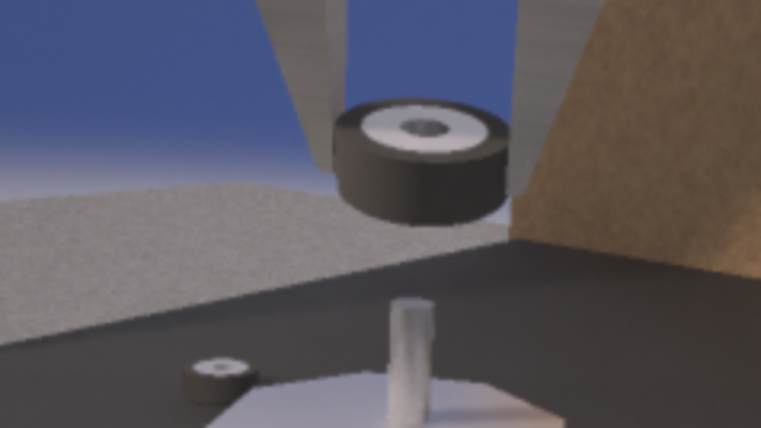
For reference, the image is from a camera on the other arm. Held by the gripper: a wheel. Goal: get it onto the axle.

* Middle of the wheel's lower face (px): (423, 191)
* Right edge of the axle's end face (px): (433, 304)
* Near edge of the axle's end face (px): (412, 308)
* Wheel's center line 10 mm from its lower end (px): (424, 146)
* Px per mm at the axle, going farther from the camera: 1.0
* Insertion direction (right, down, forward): [-0.07, 0.95, 0.31]
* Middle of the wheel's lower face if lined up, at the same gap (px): (416, 192)
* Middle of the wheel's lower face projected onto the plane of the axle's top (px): (418, 301)
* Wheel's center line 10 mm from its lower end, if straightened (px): (425, 143)
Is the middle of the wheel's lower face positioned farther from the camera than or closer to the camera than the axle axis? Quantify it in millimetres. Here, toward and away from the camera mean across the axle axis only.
Hard to tell from this view: probably between 6.0 mm closer and 7.0 mm farther. A closer look or another angle would help.
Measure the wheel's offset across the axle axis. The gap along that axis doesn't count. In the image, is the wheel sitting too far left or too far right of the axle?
Right
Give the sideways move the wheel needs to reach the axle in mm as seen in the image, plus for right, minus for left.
-1.4 mm
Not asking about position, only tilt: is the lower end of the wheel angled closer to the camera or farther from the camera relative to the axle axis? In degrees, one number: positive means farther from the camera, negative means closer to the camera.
17
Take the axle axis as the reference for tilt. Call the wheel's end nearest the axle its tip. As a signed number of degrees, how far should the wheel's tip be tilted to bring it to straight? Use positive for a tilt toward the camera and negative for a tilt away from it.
+17°
